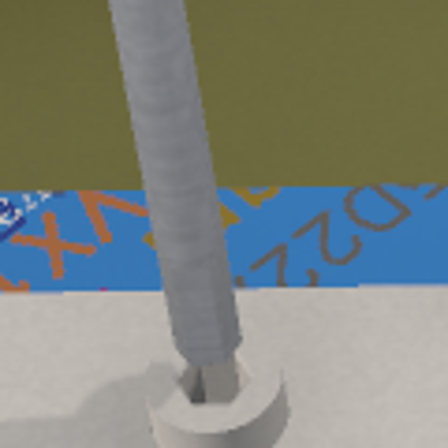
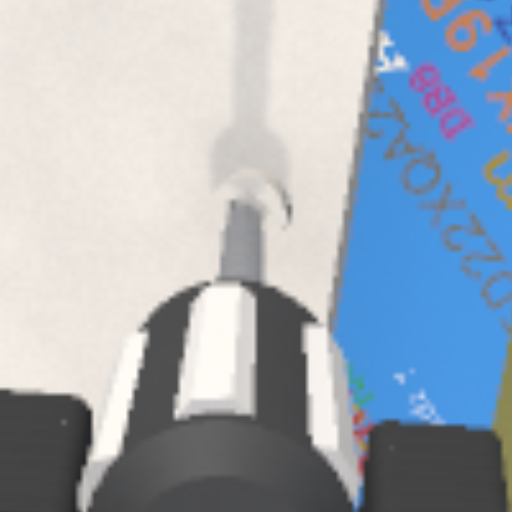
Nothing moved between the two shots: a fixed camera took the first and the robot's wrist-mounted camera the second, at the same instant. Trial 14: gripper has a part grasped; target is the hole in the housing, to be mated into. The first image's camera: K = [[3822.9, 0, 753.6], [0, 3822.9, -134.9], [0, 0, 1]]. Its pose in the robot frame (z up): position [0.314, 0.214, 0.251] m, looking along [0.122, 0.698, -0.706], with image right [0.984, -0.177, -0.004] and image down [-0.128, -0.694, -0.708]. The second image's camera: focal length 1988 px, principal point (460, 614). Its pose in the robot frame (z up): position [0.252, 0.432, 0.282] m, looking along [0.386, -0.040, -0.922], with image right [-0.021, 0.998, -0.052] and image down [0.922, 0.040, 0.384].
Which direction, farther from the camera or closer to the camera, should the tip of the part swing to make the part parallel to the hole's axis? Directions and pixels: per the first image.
Farther
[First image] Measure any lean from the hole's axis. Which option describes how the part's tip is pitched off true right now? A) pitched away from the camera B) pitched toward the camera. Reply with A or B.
B
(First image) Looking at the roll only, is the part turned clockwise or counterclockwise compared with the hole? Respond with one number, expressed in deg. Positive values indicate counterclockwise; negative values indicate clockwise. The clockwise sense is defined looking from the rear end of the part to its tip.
4
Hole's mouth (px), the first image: (213, 377)
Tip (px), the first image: (209, 347)
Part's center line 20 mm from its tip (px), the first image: (172, 141)
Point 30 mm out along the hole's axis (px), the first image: (168, 107)
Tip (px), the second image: (244, 221)
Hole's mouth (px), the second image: (247, 215)
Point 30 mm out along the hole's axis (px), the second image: (207, 267)
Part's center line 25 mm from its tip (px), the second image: (241, 261)
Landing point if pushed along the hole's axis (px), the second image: (248, 215)
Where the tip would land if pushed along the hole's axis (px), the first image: (213, 375)
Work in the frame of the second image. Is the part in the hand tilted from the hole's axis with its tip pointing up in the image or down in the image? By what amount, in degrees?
1° down
